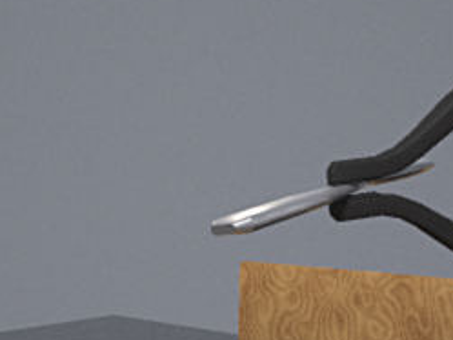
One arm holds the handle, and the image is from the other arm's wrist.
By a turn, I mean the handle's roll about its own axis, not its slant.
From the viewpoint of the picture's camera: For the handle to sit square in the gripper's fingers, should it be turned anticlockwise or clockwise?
Clockwise
